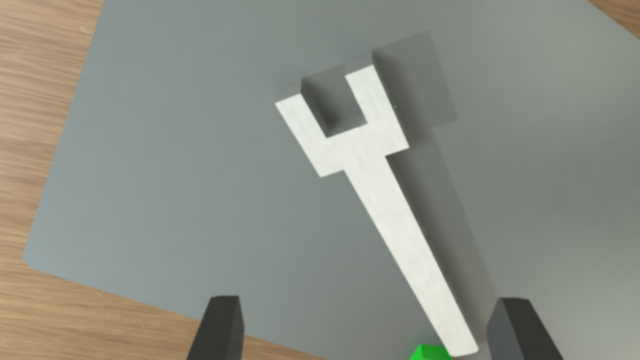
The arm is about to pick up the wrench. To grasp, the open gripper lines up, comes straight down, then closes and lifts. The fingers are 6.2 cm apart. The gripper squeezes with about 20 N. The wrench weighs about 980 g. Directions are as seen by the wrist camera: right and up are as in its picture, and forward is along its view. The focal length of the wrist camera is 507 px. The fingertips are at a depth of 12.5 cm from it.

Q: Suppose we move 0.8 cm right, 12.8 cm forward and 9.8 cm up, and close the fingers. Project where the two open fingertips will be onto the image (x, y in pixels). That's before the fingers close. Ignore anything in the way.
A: (298, 49) and (422, 49)

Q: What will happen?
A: It slips out as the fingers close.

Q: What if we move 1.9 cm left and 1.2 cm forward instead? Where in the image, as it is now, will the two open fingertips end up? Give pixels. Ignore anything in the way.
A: (179, 299) and (407, 300)

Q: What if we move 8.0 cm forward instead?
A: (272, 260) and (425, 260)

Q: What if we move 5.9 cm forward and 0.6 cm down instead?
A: (266, 286) and (437, 287)
